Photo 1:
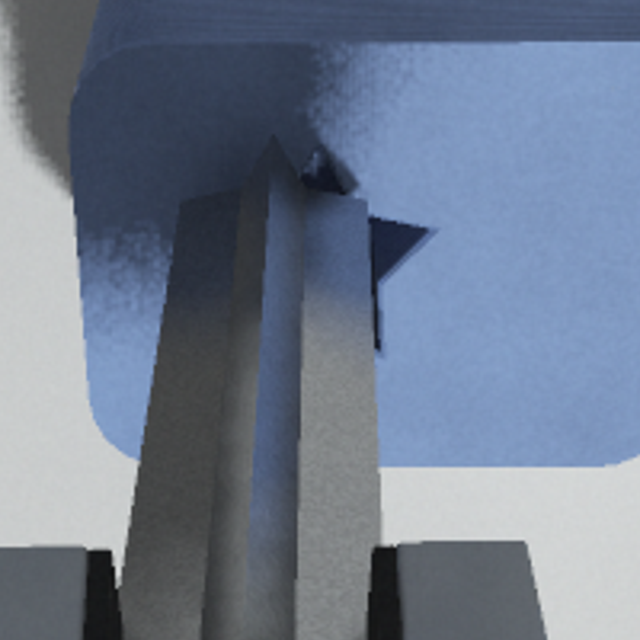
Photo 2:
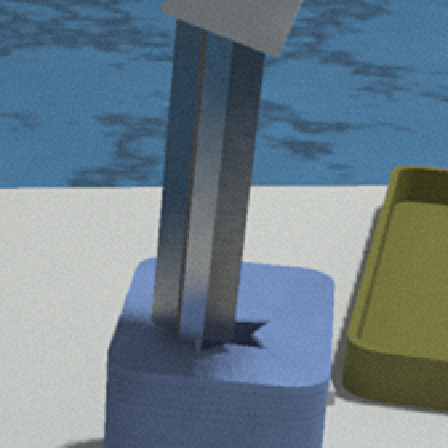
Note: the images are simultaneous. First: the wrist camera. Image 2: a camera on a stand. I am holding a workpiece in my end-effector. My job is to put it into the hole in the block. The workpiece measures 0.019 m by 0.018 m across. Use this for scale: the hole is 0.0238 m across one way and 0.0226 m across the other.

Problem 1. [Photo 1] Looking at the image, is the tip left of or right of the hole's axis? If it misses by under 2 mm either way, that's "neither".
left
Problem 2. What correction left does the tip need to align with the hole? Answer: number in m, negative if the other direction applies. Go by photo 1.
-0.0043
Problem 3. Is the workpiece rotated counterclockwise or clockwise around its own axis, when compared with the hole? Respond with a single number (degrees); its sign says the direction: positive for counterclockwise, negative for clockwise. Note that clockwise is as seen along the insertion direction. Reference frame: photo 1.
1
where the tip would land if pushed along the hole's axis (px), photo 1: (273, 221)
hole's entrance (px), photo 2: (220, 329)
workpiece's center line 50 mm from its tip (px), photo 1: (258, 508)
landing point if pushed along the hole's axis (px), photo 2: (196, 336)
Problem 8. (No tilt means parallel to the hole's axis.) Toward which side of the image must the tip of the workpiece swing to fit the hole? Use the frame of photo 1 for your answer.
Left
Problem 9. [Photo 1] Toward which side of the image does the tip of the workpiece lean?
Right
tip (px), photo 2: (196, 327)
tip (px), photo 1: (274, 229)
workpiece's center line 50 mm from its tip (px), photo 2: (219, 102)
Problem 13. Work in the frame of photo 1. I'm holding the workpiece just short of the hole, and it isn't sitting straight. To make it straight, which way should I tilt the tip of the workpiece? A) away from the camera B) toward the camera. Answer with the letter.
A
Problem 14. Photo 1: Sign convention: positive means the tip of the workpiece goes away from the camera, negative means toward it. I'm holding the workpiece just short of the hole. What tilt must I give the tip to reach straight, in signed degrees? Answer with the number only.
2
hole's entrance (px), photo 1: (316, 266)
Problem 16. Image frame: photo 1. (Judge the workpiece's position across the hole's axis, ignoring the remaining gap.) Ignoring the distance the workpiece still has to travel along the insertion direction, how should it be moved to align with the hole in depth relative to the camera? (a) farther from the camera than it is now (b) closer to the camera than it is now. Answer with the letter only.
a
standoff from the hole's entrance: 0.0020 m
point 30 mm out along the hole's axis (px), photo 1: (323, 408)
